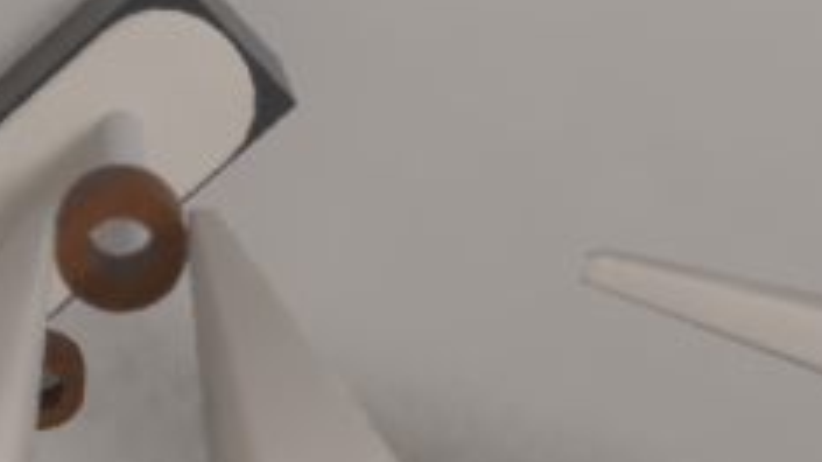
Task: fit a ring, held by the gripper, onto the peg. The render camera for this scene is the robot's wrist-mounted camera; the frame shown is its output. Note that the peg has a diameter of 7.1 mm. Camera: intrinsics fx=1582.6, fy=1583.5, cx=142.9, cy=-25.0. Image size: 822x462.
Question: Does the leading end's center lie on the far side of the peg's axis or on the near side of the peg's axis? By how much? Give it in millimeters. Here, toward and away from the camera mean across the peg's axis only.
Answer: 5.7 mm to the near side
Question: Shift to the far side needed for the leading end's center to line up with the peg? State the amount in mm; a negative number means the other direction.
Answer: 5.7
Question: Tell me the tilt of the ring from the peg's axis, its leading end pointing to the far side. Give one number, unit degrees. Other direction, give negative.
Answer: 0
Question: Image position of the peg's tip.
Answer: (122, 246)
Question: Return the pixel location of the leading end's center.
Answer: (120, 224)
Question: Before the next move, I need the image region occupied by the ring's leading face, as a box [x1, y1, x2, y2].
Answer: [56, 163, 183, 283]
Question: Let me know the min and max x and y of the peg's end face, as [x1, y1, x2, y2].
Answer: [93, 219, 151, 273]
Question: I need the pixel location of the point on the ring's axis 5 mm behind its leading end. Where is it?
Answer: (120, 240)
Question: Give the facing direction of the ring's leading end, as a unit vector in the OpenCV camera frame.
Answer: [-0.02, -0.21, 0.98]
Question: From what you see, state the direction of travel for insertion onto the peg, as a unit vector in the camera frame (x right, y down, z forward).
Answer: [-0.02, -0.21, 0.98]
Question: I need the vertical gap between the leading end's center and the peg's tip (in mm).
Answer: 7.2
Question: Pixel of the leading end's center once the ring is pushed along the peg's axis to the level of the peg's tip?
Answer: (120, 202)
